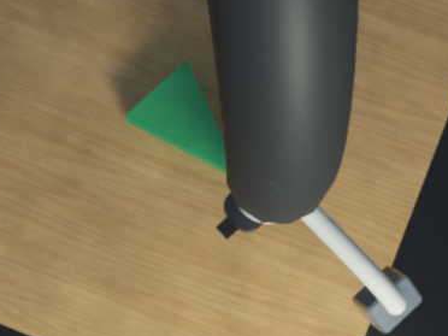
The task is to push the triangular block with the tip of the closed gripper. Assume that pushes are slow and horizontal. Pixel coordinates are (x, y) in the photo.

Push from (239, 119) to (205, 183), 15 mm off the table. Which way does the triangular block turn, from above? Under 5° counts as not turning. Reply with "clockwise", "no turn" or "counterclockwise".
clockwise
